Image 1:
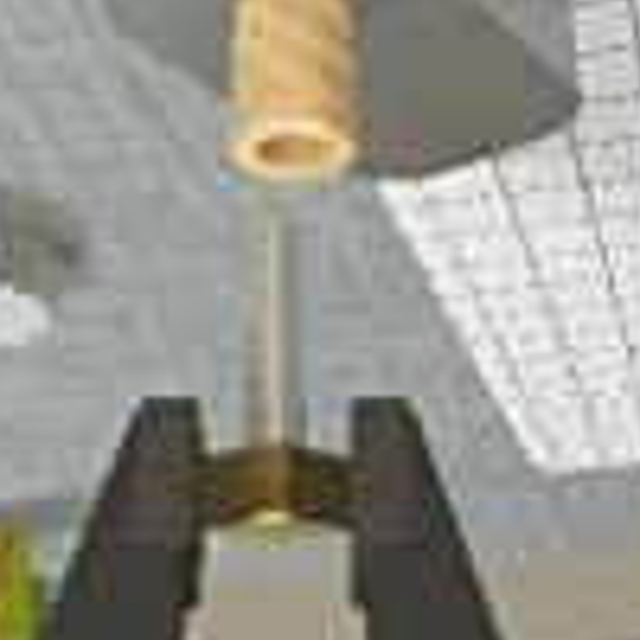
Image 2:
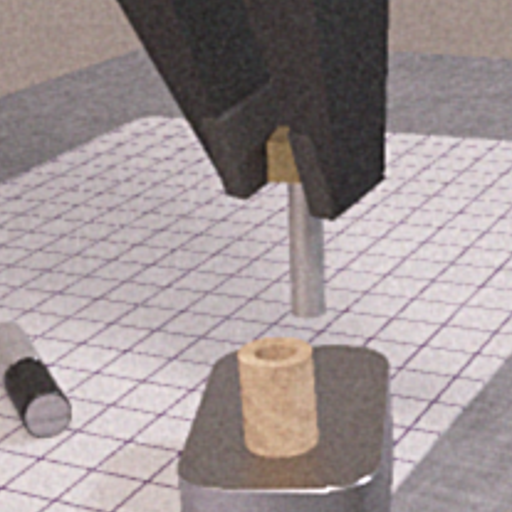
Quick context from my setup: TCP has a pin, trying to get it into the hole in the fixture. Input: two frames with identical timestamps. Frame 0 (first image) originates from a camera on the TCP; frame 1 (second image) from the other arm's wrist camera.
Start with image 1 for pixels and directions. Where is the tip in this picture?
(273, 227)

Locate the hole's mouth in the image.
(293, 151)

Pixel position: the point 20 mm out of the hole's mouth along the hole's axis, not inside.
(291, 334)

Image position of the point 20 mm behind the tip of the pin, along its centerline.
(275, 414)

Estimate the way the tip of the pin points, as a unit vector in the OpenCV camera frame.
[-0.02, -0.92, 0.39]

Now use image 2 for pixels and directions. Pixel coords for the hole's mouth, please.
(274, 351)

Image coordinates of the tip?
(308, 312)

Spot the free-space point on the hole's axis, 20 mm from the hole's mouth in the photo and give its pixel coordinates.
(266, 241)

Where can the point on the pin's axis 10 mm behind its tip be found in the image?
(307, 256)

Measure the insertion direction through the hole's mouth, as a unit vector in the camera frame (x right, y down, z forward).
[0.08, 0.96, 0.25]

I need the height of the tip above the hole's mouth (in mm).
5.4

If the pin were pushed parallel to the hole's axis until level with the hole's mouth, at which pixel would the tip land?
(310, 341)

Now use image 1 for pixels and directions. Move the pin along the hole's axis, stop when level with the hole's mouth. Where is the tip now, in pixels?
(274, 182)

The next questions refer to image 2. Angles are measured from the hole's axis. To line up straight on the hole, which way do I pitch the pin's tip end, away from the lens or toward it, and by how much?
Away from the lens, 4°

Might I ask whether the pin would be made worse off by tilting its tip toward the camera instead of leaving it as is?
Yes

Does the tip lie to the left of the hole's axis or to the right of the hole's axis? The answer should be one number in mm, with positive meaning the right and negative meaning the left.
6.3

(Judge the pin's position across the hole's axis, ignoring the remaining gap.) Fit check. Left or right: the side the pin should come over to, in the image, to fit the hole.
Left

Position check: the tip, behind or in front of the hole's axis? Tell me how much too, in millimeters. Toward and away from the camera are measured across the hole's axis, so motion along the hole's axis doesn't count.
3.2 mm behind

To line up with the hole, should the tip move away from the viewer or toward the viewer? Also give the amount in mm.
3.2 mm toward

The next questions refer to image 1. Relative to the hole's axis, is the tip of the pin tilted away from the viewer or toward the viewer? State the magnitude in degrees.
5° toward

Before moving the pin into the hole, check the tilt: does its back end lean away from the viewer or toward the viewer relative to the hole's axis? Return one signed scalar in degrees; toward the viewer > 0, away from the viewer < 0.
-5

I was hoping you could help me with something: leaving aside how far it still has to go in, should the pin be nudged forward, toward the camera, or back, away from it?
forward

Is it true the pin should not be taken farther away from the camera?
Yes
